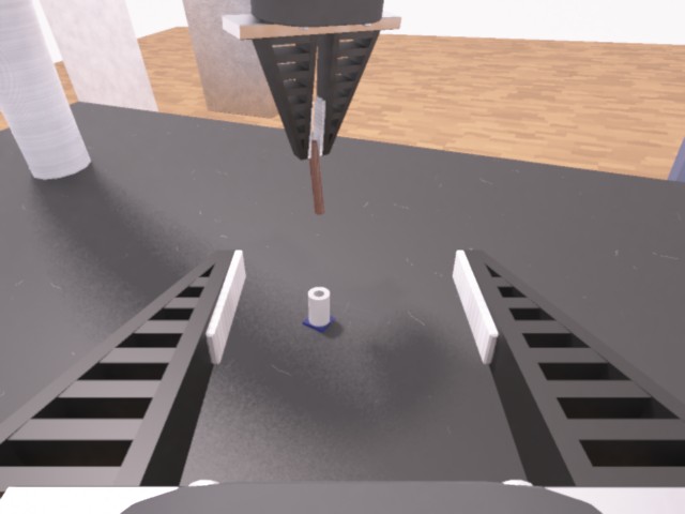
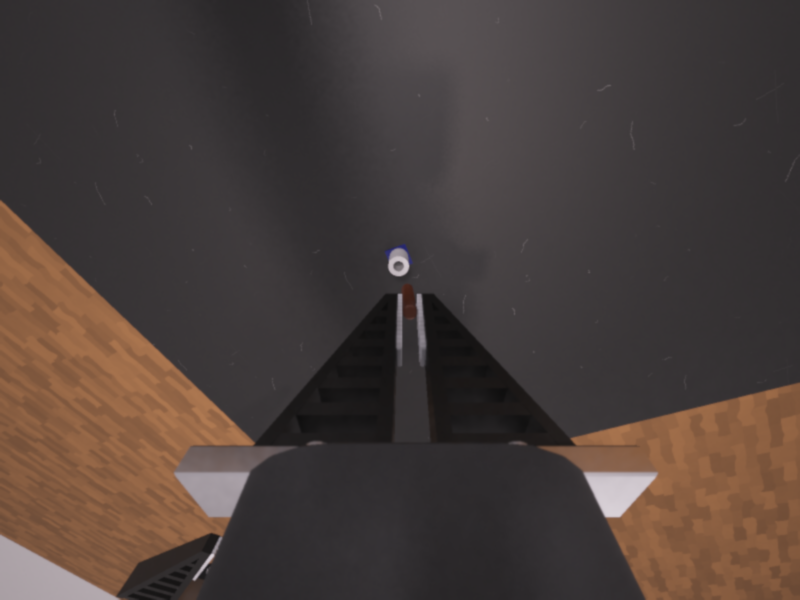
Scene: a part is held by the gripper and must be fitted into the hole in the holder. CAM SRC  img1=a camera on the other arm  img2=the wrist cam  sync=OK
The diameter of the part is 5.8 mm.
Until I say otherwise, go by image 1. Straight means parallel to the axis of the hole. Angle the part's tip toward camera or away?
away
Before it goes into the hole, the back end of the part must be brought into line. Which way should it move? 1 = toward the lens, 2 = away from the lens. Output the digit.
1
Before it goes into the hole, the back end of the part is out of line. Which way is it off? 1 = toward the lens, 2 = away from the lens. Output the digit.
2
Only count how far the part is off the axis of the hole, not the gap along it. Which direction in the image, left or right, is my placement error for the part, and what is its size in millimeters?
Right, 1.6 mm
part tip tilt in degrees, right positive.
5
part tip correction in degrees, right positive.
-5
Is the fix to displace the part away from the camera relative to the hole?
No
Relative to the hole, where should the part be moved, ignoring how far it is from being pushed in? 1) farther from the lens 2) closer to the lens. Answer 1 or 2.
2
